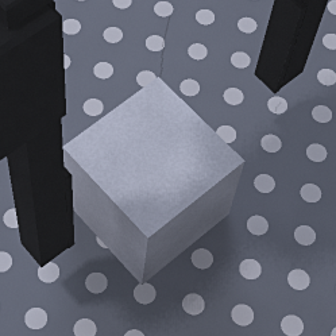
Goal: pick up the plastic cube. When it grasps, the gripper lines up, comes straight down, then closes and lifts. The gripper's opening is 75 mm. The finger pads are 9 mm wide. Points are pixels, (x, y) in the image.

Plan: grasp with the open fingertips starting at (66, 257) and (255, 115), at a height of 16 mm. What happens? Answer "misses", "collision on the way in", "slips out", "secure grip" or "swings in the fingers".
secure grip
